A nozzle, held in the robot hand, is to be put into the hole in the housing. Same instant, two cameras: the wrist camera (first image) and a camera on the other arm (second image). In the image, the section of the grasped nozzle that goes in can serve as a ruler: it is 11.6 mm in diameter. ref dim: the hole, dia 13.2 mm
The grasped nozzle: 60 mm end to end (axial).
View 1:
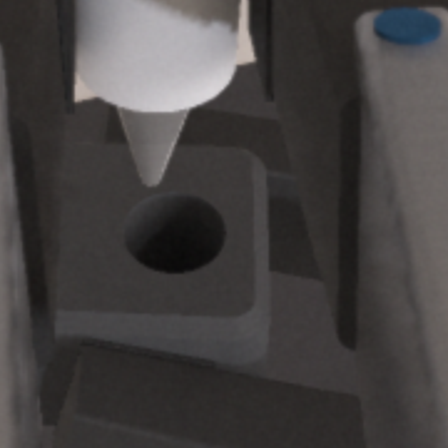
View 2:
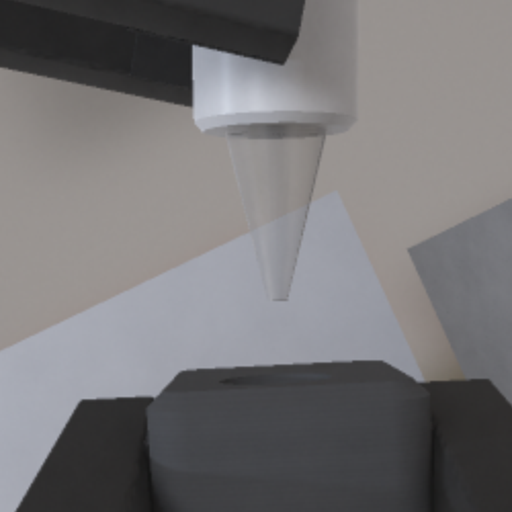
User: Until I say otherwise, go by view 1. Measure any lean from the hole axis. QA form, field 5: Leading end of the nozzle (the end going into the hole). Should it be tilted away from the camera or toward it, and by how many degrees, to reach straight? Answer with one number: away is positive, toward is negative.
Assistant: 2°
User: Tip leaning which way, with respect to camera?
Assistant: Toward the camera.
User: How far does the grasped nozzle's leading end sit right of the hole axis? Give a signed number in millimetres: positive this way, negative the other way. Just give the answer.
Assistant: -2.8
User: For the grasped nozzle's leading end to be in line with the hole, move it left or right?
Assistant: right
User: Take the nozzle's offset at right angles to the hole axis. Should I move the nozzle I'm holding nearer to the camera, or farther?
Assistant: I should move it nearer.
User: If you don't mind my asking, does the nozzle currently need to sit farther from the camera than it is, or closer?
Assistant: closer
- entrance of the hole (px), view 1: [174, 231]
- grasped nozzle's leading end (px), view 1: [150, 179]
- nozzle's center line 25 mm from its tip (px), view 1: [155, 21]
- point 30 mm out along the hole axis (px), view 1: [172, 57]
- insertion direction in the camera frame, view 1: [0.04, 0.79, 0.61]
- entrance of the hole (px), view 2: [275, 378]
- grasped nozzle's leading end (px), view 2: [277, 300]
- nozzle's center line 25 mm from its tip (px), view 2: [275, 73]
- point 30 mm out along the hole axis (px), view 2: [262, 107]
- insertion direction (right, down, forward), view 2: [0.05, 0.98, 0.20]
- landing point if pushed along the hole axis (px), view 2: [280, 376]
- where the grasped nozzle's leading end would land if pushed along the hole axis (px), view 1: [151, 226]
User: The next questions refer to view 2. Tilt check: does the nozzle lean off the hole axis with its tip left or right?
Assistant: left
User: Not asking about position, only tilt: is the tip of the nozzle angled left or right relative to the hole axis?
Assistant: left
